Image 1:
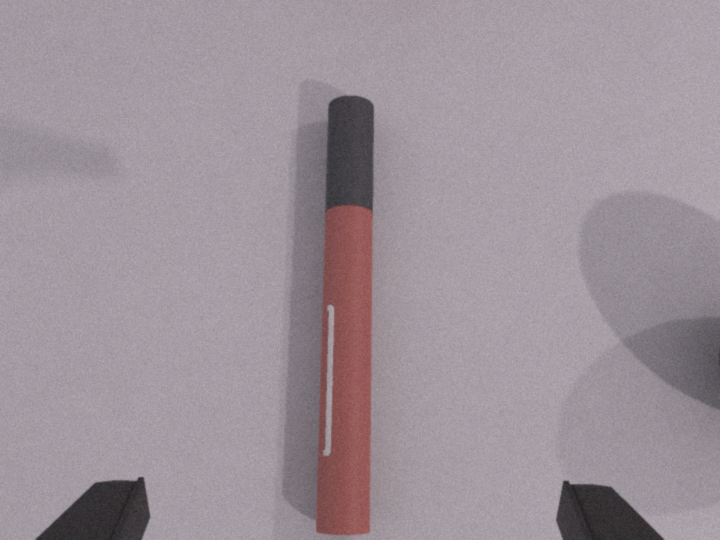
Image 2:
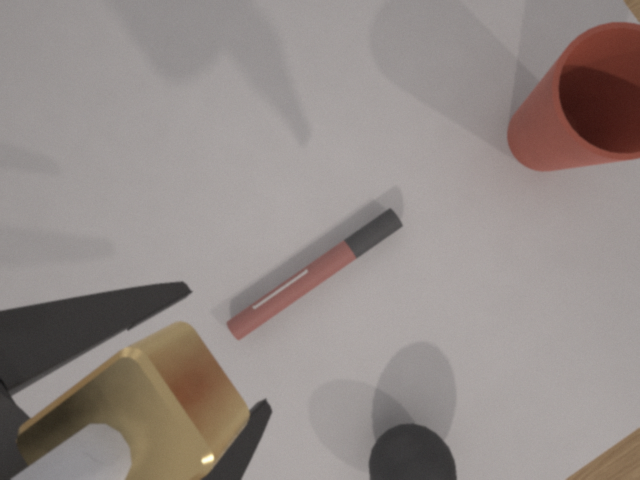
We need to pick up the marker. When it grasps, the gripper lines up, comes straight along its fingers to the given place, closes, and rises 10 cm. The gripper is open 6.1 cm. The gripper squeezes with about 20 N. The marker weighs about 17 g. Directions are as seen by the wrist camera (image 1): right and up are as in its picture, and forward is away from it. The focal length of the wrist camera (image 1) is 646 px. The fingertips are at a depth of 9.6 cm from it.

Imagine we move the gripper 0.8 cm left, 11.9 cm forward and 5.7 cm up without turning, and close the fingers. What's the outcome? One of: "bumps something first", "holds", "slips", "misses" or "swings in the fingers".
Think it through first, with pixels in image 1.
Open fingertips: (240, 199) and (424, 201)
Their height above the table: 1.2 cm
Way in: clear.
The fingers overlap it by 0.8 cm from their tips.
Width at the pads: 1.5 cm
Once gripped, the pads press on it about 15° from head-on.
Weight: about 17 g
Center of mass: (347, 299)
The pads can hold that.
Answer: holds

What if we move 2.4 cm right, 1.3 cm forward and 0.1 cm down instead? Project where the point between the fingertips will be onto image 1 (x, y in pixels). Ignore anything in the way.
(499, 479)

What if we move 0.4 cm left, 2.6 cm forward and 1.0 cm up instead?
(333, 397)

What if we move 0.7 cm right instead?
(398, 498)

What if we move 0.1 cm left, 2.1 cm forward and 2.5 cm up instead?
(351, 319)

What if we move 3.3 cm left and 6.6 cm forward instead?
(225, 404)

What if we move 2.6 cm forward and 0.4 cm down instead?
(355, 470)
